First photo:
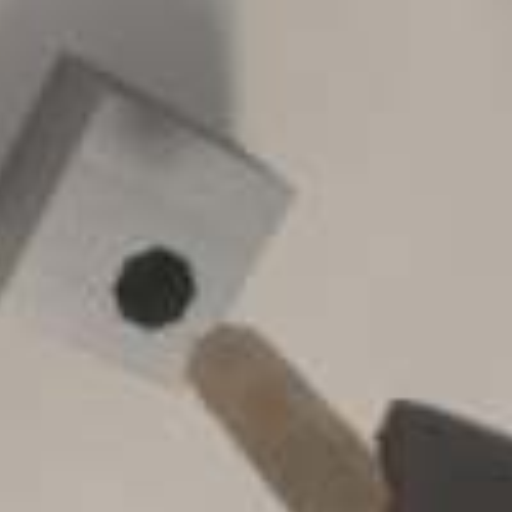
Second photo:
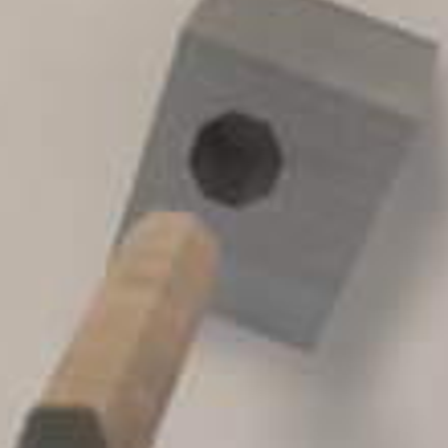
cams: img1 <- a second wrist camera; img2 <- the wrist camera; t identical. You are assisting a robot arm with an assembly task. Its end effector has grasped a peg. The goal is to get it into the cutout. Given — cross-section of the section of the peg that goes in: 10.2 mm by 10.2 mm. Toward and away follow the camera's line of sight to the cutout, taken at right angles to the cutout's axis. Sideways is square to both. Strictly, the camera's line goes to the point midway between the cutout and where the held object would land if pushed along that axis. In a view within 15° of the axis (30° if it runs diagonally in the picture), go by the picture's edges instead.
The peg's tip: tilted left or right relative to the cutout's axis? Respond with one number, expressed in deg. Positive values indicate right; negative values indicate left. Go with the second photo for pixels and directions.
-1

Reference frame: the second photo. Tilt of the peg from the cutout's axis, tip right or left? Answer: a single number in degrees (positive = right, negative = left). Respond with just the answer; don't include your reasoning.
-1

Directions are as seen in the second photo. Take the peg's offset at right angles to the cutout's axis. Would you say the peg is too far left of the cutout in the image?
Yes
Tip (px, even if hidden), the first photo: [227, 364]
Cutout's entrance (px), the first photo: [155, 289]
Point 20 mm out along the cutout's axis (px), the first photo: [197, 341]
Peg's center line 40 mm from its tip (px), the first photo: [345, 501]
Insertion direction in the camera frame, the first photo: [-0.28, -0.46, 0.84]
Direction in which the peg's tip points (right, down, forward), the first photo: [-0.28, -0.44, 0.85]
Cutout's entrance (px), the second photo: [235, 160]
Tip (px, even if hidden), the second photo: [172, 256]
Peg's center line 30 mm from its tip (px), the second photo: [104, 405]
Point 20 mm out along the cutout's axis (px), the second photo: [201, 231]
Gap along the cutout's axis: 26.8 mm
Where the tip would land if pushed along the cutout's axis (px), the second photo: [220, 159]
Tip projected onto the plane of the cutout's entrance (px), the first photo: [167, 291]
